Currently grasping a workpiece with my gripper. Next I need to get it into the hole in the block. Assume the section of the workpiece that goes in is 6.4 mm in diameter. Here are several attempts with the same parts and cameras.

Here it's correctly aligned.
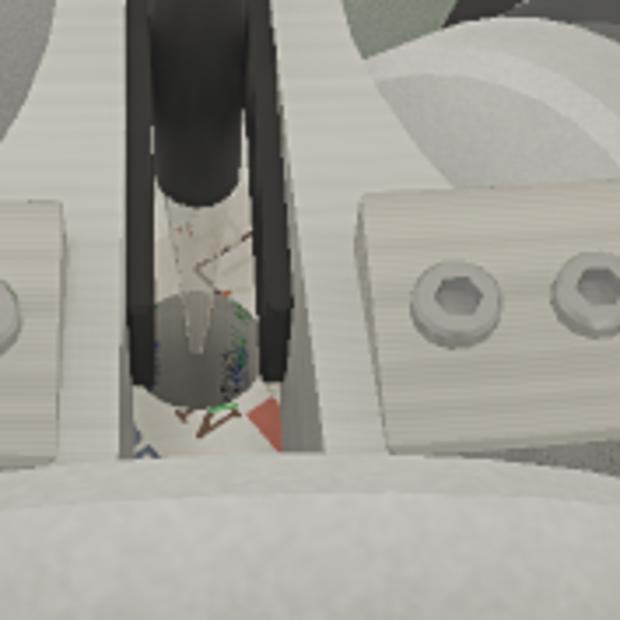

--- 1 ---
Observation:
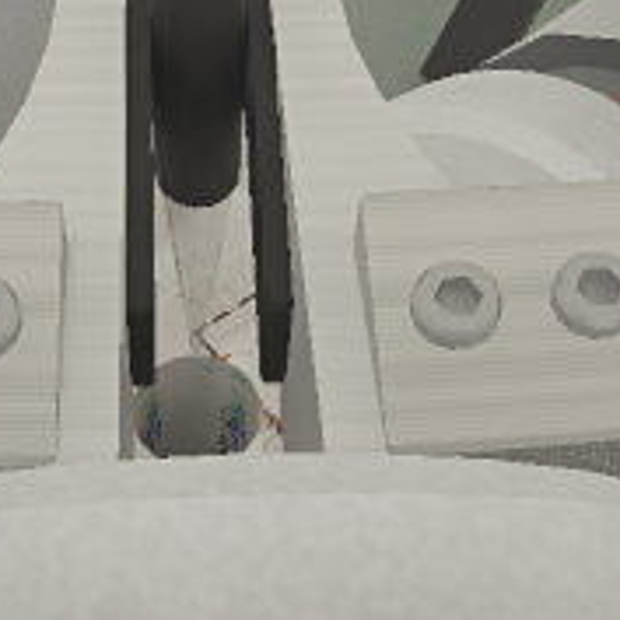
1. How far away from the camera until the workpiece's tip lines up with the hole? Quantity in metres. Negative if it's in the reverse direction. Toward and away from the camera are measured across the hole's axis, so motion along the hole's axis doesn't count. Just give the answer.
-0.0019
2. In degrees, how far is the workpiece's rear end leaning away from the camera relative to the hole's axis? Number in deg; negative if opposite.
0
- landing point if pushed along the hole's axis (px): (196, 395)
